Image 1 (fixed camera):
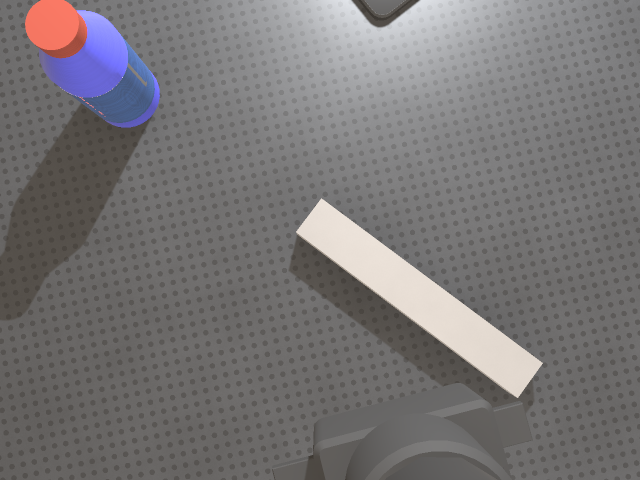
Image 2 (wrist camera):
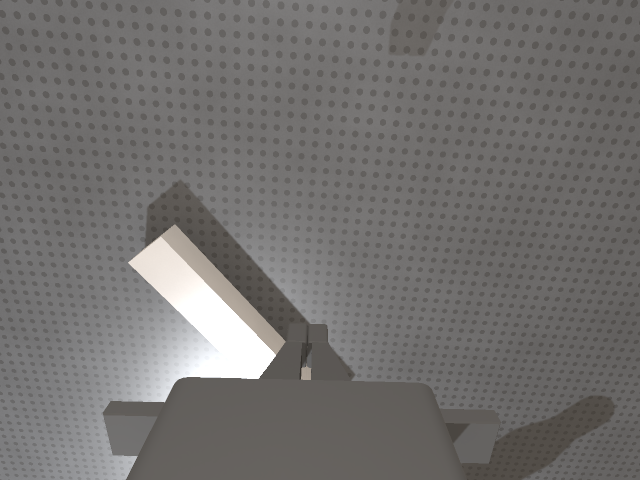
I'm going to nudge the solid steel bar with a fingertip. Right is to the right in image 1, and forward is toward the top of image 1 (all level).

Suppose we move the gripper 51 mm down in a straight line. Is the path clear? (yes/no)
yes
